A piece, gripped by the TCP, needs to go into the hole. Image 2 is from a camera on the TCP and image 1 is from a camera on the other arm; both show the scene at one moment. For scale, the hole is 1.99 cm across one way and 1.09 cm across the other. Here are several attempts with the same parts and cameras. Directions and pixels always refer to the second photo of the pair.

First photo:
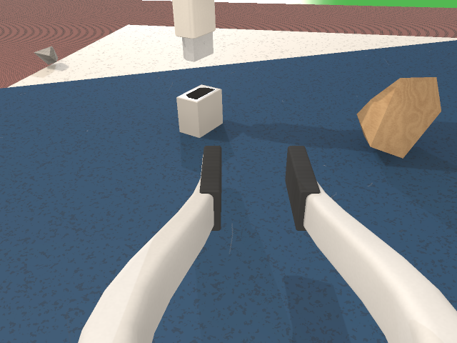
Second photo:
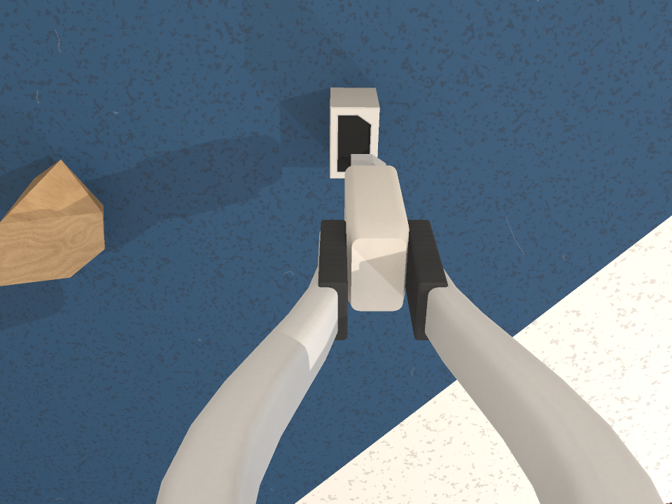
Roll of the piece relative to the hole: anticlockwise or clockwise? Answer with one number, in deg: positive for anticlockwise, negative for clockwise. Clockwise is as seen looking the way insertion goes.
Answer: 0.6
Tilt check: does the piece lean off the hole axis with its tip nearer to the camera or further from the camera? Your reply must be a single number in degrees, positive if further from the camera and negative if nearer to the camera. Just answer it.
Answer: 0.0
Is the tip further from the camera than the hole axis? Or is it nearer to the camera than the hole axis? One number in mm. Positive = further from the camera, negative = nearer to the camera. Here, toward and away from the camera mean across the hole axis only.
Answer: 5.4
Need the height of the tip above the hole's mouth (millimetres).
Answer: 21.2

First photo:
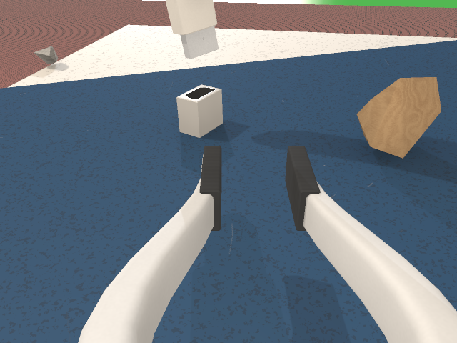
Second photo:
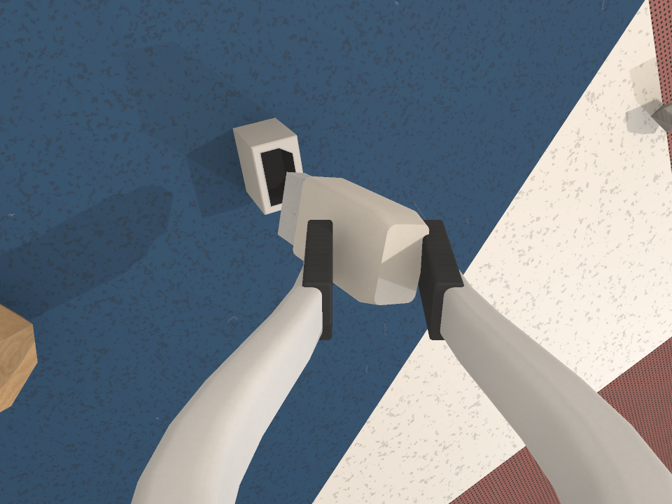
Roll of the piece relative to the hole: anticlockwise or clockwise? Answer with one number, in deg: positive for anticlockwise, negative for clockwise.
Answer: -21.0
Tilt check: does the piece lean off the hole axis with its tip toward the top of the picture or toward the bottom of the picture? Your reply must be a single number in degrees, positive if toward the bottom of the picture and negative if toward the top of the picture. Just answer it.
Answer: 4.2
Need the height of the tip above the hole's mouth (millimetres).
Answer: 25.7

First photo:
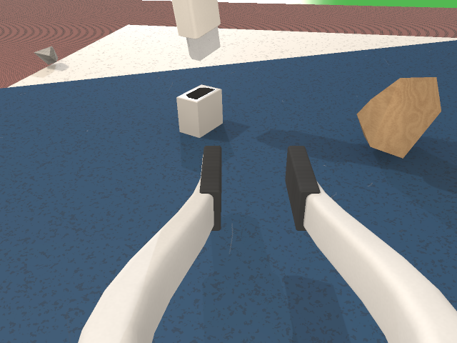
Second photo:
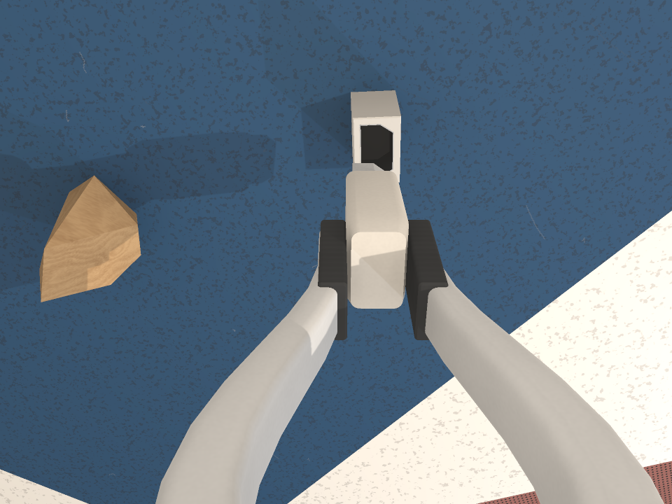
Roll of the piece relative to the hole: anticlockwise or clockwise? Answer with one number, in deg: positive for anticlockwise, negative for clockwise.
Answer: -2.4
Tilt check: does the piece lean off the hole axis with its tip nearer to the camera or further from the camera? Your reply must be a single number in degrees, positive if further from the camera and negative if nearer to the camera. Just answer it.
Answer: 10.0
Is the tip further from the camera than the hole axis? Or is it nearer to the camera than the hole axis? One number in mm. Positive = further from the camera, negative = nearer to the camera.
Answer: 1.1
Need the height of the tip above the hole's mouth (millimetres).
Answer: 25.6

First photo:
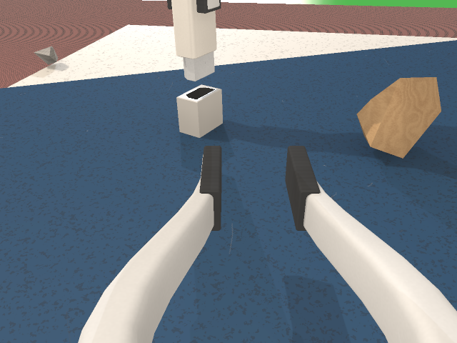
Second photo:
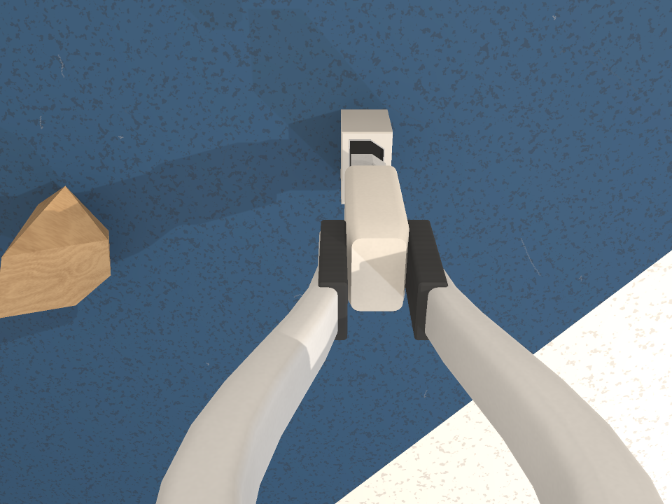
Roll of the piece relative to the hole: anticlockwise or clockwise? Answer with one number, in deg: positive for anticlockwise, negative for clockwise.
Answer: 0.0
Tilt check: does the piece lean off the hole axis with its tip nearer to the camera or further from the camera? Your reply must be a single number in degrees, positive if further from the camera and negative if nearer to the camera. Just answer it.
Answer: 0.0
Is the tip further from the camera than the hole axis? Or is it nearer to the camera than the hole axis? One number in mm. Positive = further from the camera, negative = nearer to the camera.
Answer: 0.0
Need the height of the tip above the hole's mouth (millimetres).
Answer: 11.4
